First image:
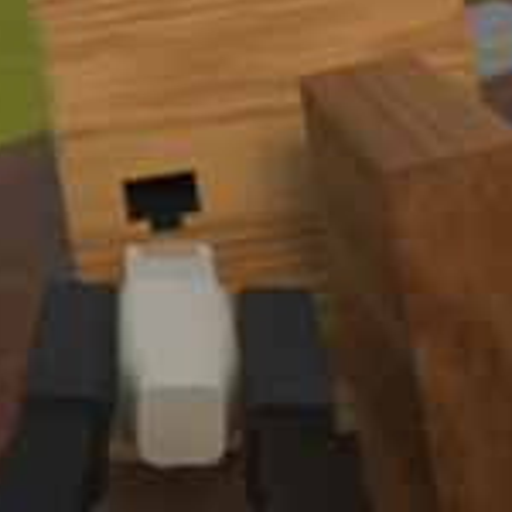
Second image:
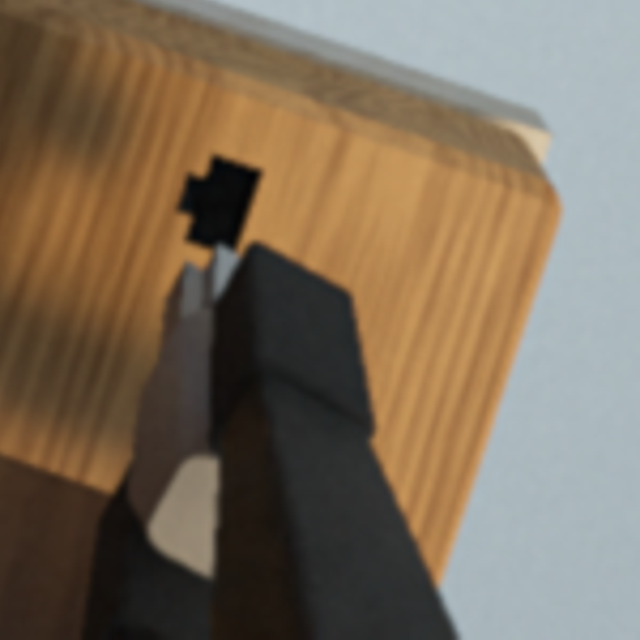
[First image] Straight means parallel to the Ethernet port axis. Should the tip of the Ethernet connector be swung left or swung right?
It should be swung right.
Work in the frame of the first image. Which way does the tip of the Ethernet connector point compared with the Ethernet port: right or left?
Left
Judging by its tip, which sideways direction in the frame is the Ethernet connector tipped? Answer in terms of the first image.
Left
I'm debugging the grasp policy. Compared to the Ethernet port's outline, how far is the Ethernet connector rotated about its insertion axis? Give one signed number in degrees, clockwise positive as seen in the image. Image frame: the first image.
10.0°
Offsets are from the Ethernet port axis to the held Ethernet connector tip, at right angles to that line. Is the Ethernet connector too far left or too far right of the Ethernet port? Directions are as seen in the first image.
right
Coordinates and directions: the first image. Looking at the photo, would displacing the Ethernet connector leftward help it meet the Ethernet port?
Yes
